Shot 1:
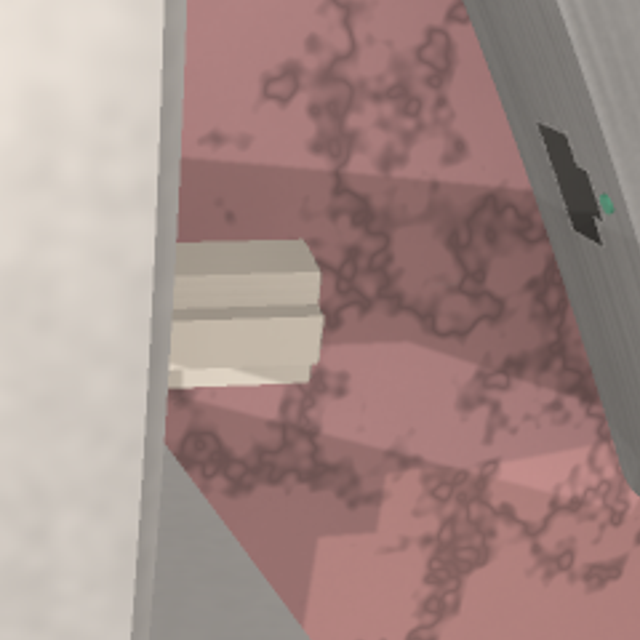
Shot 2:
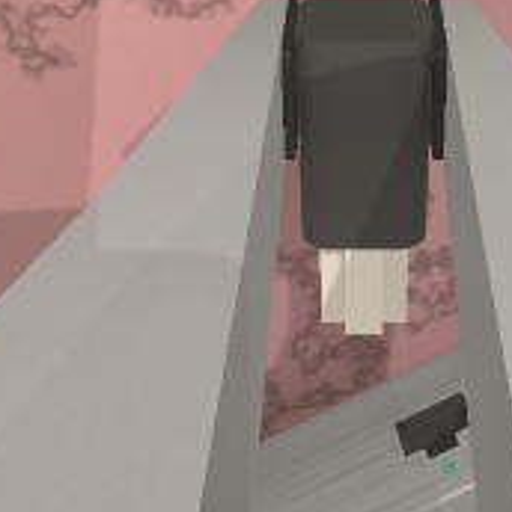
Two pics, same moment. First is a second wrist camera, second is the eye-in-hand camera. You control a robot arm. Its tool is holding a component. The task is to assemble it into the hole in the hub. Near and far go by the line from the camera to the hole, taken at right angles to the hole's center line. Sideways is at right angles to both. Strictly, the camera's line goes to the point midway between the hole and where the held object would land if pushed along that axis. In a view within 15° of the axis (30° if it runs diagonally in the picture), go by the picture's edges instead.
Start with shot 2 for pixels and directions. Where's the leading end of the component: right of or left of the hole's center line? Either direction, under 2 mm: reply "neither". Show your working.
Tip at [364, 308], hole at [434, 423]
Gap along the axis ≈ 28.9 mm
Pushed straight in, it lands at [438, 426]
Its miss has a component of 2.1 px right
Scale that way ≈ 6.53 px/mm
Offset = 2.1 / 6.53 = 0.3 mm
=> neither

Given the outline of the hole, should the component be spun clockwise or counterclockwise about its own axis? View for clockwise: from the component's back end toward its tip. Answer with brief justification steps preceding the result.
Across its tip, its midline runs from [322, 308] to [405, 308]
Matched to the hole, that would run from [323, 313] to [404, 302]
So it's rolled about 12° clockwise
=> Counterclockwise

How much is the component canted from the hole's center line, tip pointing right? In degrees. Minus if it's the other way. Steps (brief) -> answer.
Tip at [364, 308]
30 mm back along its center line: [364, 127]
If it were straight, that would be at [270, 158]
The difference has a component of 95.6 px right
At about 7.88 px/mm, that's 95.6 / 7.88 = 12.1 mm
Its back end leans asin(12.1 / 30) = 24° that way, so its tip points left
=> -24
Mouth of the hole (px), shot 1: [570, 183]
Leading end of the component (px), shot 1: [308, 310]
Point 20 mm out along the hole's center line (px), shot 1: [391, 272]
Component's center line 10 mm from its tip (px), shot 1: [203, 314]
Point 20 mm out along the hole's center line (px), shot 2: [384, 344]
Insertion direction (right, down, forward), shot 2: [0.40, 0.76, 0.52]
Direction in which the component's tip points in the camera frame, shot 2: [0.00, 0.88, 0.47]
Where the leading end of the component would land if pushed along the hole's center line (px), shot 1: [572, 181]
